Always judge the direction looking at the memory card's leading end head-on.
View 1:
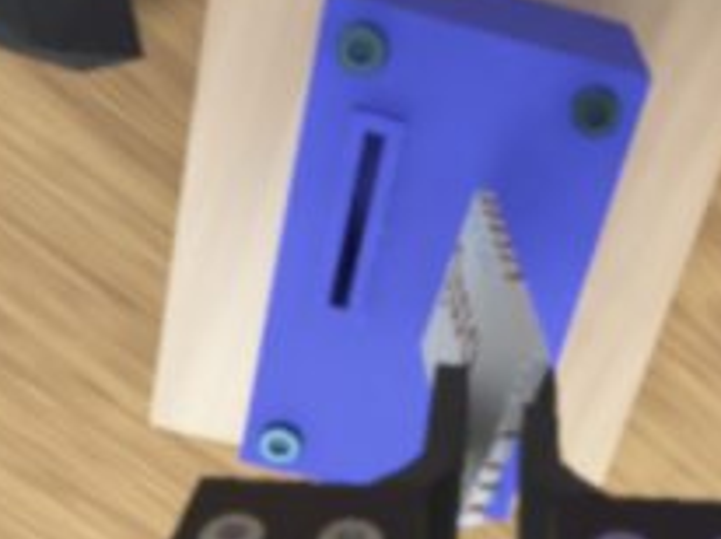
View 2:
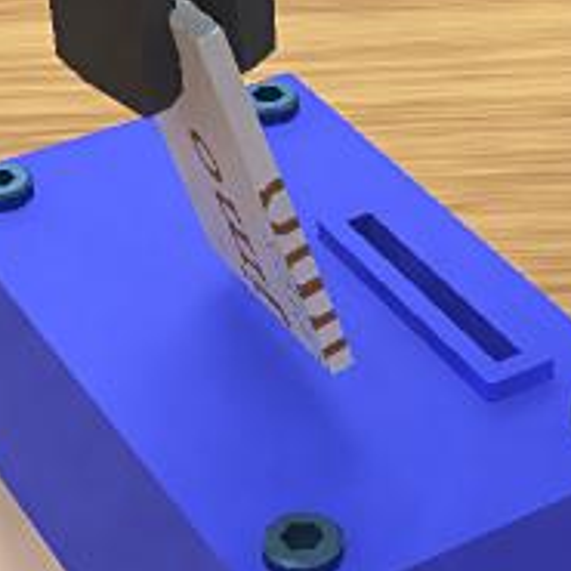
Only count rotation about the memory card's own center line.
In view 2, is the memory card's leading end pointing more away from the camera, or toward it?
Away
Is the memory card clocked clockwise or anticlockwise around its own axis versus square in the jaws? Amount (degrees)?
Anticlockwise, 16.3 degrees
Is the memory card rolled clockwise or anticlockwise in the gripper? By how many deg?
Anticlockwise, 16.3 degrees
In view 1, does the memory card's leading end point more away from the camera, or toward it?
Away
